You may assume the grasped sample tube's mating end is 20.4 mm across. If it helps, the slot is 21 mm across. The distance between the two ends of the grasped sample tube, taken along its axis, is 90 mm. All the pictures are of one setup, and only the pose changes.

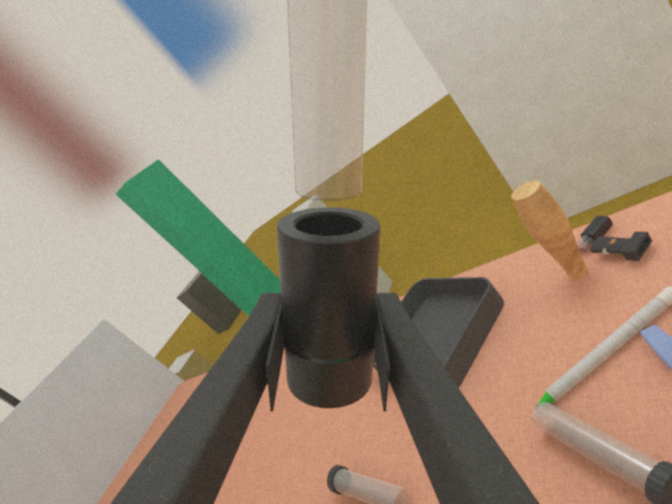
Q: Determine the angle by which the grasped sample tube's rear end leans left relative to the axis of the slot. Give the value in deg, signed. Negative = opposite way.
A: 0

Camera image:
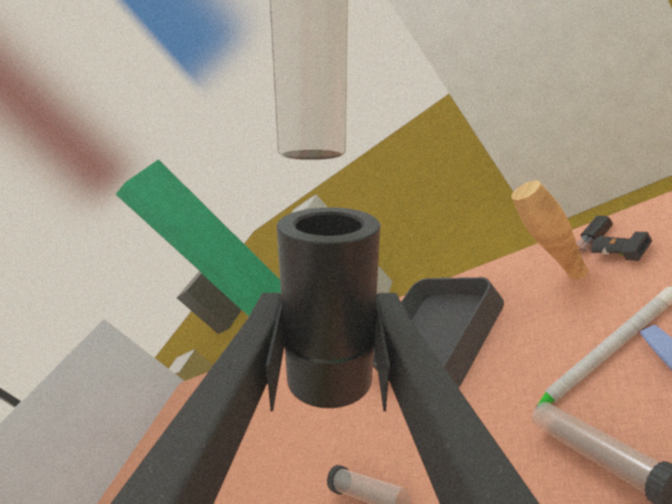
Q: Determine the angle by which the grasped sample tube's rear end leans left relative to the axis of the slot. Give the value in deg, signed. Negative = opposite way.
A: 0

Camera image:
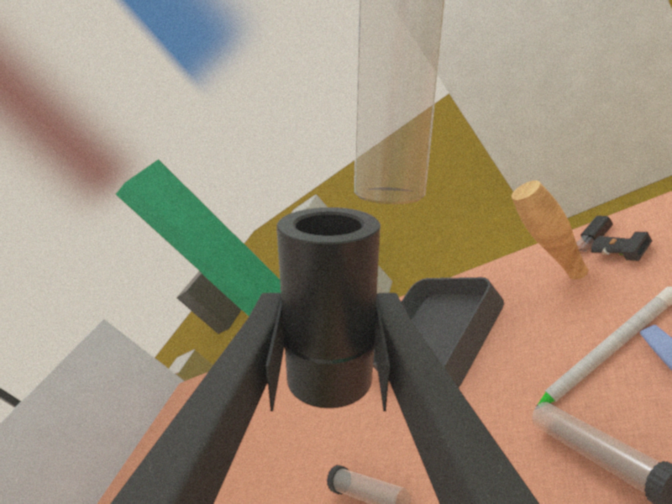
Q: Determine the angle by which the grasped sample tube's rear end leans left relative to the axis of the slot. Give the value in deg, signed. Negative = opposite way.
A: 0

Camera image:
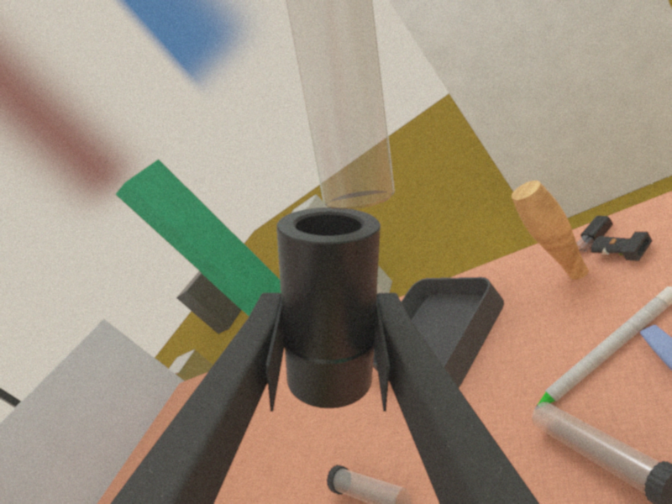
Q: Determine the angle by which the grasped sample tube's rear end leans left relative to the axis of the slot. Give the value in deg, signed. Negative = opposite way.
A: 10

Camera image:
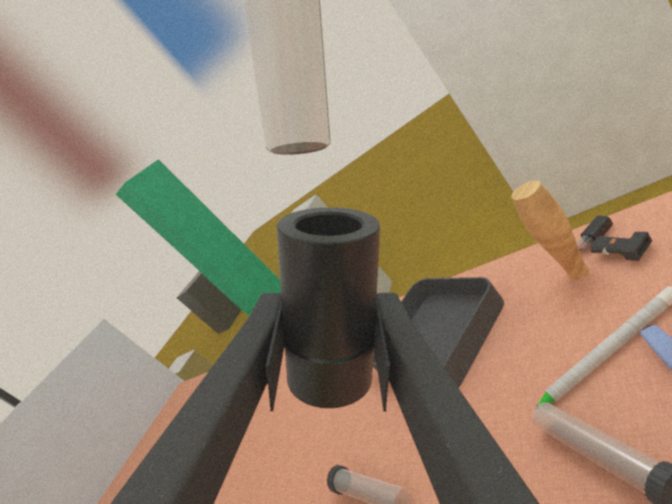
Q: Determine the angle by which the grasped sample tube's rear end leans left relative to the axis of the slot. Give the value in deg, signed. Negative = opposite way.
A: 4

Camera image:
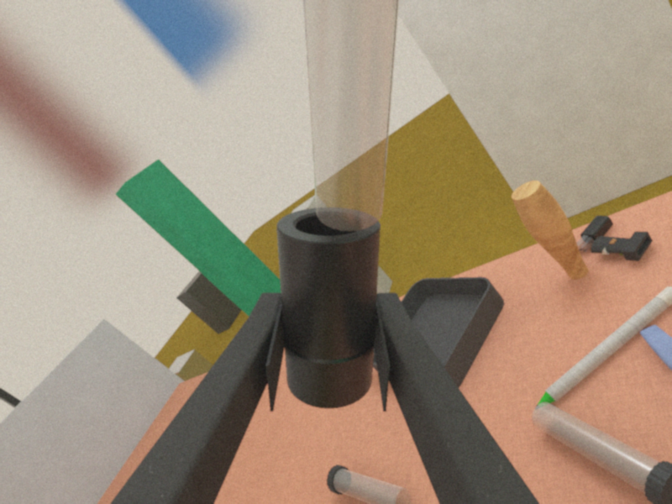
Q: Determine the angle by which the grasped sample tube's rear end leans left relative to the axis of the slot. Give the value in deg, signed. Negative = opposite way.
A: 1

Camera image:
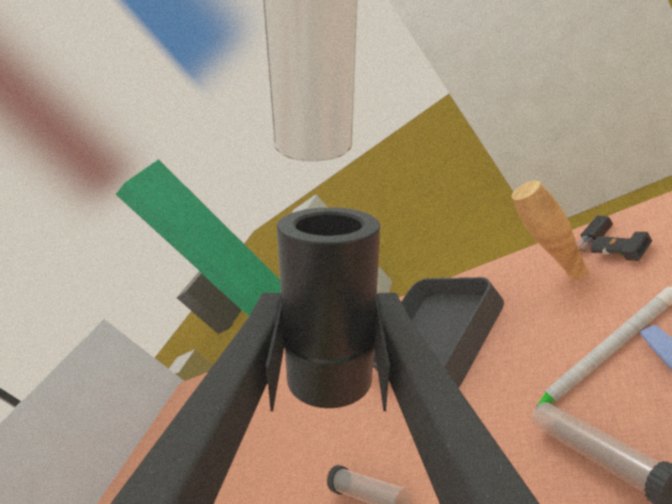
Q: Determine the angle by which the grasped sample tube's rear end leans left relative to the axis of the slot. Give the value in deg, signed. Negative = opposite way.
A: 0

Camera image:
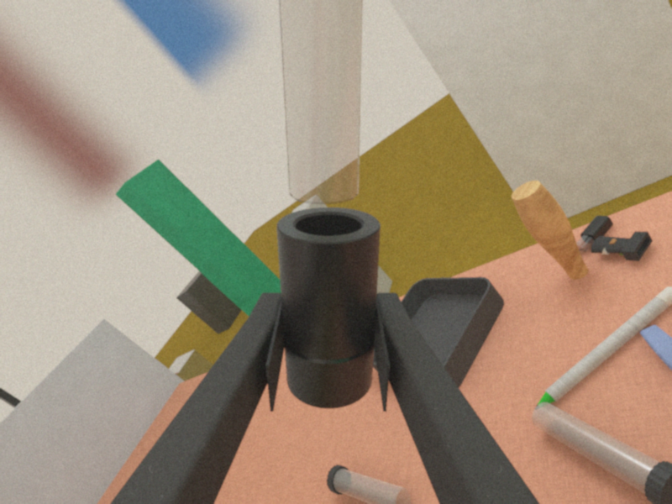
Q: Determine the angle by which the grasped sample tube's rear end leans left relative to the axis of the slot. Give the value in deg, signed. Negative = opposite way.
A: 0
